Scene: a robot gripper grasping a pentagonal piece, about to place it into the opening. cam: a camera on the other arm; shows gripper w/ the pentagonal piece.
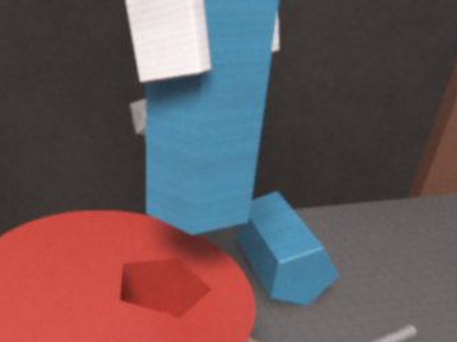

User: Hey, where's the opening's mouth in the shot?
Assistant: (162, 284)
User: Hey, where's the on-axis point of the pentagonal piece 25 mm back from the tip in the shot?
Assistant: (202, 150)
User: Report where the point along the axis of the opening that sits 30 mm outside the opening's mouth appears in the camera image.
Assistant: (172, 221)
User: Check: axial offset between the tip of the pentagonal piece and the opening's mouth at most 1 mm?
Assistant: No
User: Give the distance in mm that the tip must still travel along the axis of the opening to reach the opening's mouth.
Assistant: 27.2 mm
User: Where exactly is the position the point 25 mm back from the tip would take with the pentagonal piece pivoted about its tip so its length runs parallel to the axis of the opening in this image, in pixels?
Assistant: (210, 152)
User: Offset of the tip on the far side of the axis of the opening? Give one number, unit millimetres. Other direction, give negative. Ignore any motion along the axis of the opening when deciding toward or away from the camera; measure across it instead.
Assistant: 14.4
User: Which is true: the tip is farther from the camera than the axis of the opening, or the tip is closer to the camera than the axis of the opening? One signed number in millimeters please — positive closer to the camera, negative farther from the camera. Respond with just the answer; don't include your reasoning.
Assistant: -14.4
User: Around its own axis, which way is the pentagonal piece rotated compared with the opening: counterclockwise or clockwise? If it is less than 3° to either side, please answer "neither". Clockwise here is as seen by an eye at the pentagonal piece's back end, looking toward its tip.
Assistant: Clockwise
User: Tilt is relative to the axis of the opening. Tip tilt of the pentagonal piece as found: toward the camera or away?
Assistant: As found, the tip is tilted 4° toward the camera.
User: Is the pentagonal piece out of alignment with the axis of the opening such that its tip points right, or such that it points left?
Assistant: Right
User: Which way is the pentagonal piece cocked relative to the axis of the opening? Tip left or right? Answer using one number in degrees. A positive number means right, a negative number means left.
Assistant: 7
